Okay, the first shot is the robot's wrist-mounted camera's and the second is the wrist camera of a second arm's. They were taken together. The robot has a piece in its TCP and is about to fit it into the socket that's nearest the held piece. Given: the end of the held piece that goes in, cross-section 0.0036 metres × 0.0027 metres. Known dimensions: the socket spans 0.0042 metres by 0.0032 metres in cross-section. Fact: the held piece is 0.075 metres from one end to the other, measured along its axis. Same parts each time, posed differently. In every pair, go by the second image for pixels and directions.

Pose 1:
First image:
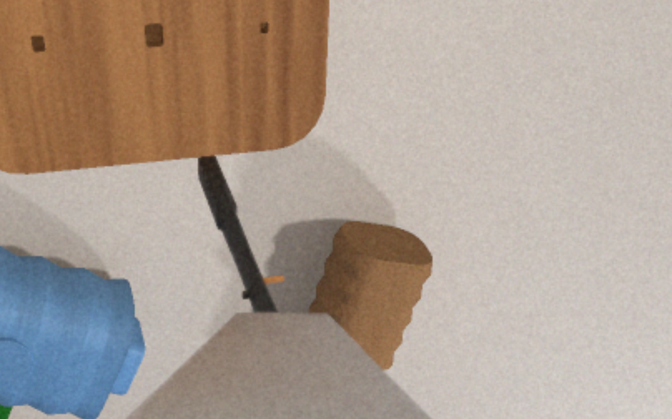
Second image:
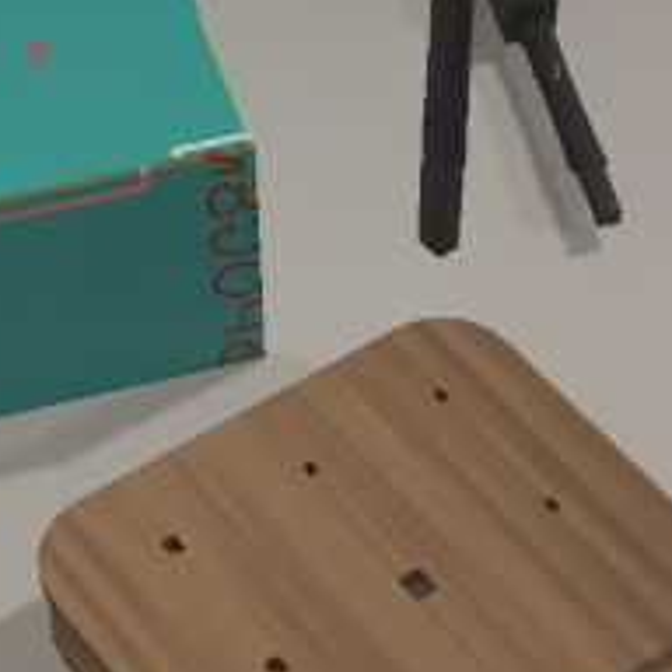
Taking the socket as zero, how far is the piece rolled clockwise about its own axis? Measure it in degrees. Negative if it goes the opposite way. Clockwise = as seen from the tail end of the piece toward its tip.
0
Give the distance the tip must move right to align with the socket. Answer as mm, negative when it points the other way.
0.0
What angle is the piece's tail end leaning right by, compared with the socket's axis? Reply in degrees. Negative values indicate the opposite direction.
0
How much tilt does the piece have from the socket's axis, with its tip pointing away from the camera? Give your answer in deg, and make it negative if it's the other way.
0
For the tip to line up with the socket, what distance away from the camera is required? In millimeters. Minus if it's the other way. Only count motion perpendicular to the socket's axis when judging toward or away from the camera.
0.0

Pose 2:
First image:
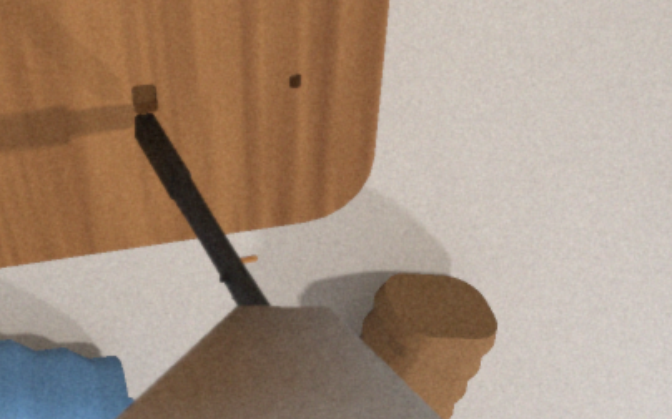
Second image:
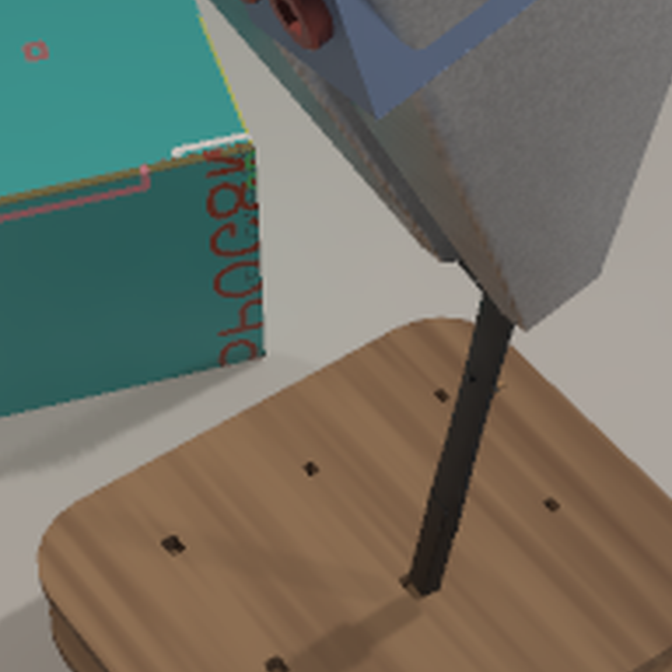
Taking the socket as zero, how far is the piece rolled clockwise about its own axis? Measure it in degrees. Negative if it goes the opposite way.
7
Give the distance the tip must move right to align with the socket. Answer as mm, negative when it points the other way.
-0.8
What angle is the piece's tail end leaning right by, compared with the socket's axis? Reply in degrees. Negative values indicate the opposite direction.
8
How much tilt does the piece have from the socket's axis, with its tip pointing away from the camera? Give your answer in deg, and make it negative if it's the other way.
-6
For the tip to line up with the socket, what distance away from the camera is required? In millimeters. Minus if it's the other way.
2.1
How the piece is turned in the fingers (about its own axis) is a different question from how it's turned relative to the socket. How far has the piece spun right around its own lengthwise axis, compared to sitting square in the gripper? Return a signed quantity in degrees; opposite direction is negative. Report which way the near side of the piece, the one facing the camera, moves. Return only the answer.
-4

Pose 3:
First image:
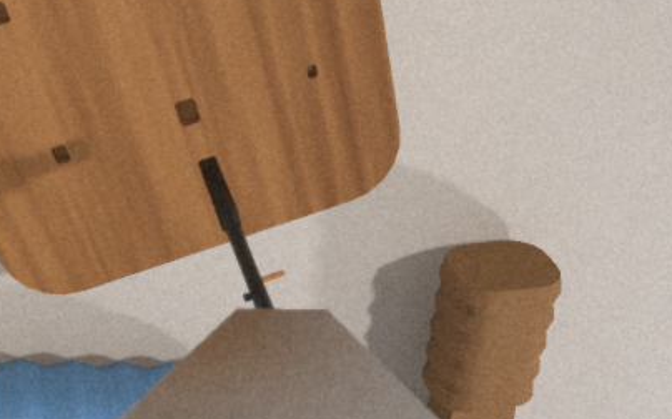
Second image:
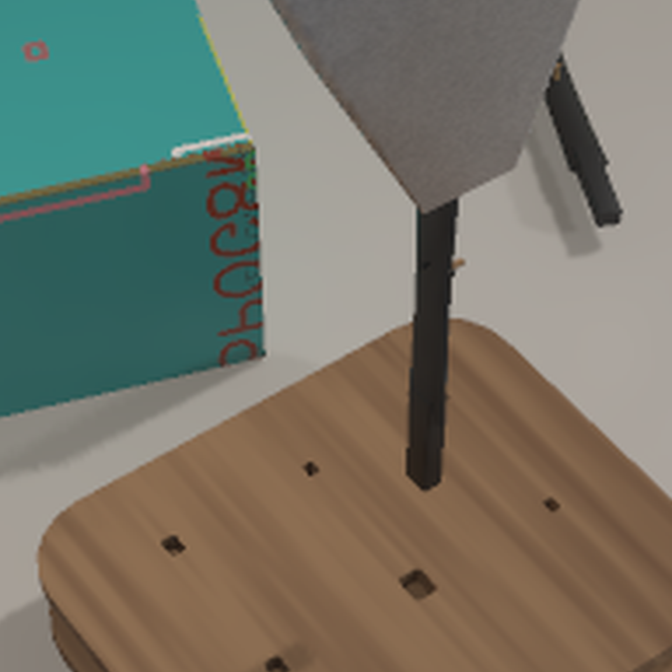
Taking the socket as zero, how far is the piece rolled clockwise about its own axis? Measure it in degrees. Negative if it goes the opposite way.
0
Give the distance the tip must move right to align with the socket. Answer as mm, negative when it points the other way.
0.0
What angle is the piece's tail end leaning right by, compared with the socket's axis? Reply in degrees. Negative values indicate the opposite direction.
0
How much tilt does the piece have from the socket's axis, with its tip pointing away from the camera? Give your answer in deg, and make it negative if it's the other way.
0
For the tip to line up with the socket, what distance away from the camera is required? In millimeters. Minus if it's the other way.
0.0
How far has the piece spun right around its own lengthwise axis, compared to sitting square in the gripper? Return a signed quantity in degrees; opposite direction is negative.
14
